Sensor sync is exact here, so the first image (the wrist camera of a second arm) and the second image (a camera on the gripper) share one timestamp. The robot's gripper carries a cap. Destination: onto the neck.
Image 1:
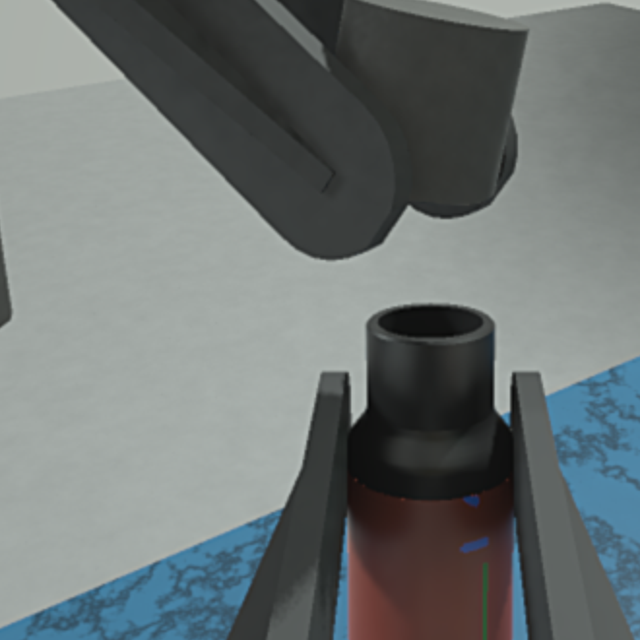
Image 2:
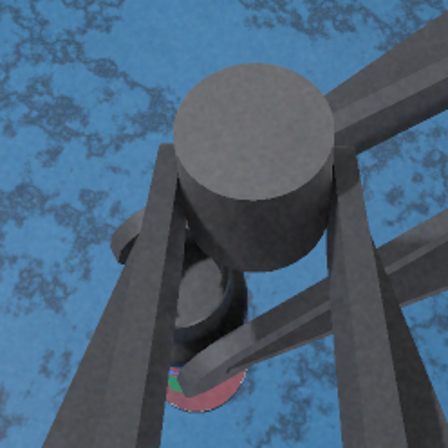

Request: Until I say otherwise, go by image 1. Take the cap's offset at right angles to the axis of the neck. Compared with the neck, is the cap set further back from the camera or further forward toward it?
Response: Further forward
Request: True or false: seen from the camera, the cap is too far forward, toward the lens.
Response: True
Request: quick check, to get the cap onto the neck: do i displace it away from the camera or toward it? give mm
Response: away from the camera, 14 mm
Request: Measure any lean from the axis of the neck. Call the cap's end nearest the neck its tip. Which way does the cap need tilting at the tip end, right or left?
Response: Right
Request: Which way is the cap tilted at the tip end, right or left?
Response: Left
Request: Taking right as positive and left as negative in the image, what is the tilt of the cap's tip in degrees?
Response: -11°
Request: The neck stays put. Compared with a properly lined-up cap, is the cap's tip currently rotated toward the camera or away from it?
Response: The tip is rotated 4° away from the camera.
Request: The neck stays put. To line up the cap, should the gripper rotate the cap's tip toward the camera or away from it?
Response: Rotate the tip 4° toward the camera.
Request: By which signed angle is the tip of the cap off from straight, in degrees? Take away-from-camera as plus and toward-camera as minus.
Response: +4°
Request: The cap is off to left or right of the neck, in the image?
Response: Left
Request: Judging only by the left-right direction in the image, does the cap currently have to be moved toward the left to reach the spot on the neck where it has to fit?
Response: No
